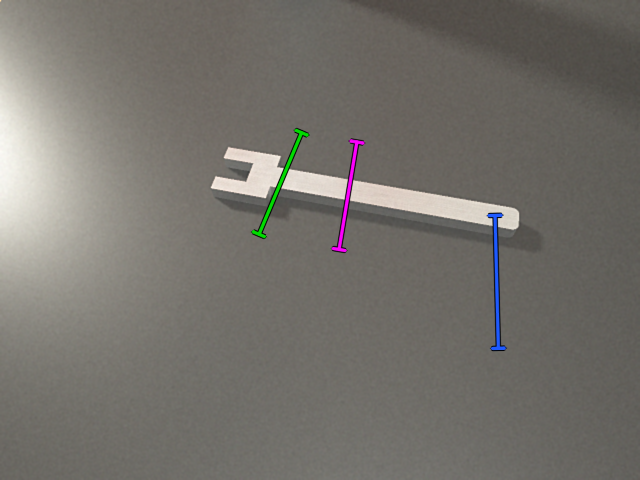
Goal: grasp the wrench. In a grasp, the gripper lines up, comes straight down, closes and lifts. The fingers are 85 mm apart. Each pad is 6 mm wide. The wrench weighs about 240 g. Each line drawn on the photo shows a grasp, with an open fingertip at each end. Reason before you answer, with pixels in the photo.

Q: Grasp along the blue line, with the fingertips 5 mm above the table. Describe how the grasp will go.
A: Open fingertips: (498, 348) and (495, 215)
Way in: a finger hits the wrench at (501, 212).
Answer: A finger hits the wrench on the way in.
